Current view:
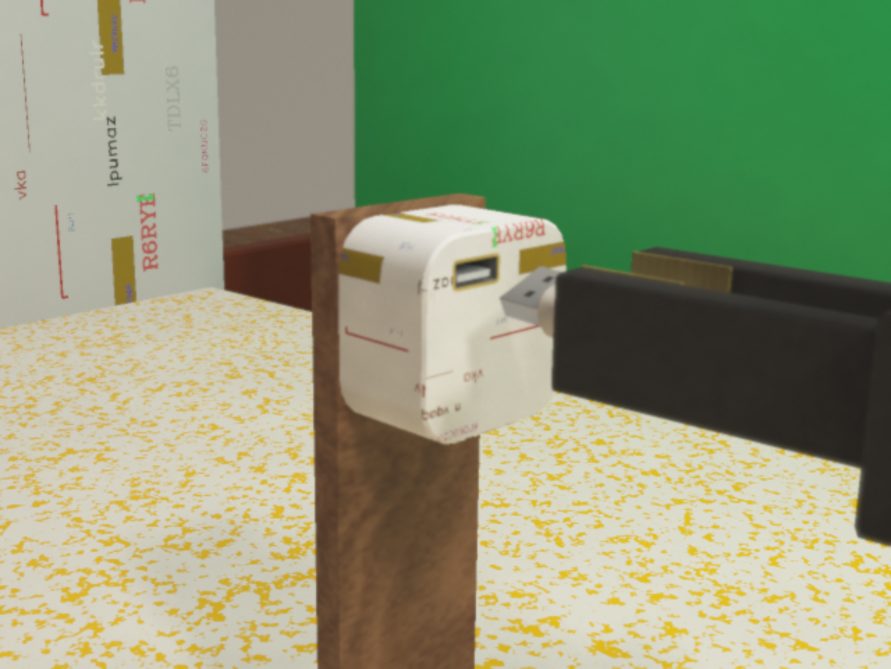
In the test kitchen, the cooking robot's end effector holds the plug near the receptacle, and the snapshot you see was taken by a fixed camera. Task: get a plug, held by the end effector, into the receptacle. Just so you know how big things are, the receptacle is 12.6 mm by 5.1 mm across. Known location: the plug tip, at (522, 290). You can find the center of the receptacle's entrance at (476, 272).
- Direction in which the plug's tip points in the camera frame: [-0.62, -0.21, 0.75]
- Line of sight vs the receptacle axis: 48°

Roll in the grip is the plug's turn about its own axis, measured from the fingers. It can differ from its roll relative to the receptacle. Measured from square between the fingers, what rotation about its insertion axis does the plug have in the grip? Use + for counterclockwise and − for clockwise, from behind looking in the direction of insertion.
25°

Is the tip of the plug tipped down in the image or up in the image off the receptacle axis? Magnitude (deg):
Up, 2°

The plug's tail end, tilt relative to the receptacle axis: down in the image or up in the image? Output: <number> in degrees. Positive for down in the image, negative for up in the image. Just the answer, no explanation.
2

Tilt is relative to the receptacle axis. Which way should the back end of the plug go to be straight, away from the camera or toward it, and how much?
Away from the camera, 6 degrees.

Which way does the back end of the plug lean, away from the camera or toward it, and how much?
Toward the camera, 6 degrees.

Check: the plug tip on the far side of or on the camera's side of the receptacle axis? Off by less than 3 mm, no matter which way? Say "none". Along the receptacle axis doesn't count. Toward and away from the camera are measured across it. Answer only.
none

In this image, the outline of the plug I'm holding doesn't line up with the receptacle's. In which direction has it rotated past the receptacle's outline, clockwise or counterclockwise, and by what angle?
Counterclockwise, 25°.

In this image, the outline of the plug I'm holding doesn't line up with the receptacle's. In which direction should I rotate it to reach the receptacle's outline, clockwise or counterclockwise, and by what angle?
Clockwise, 25°.
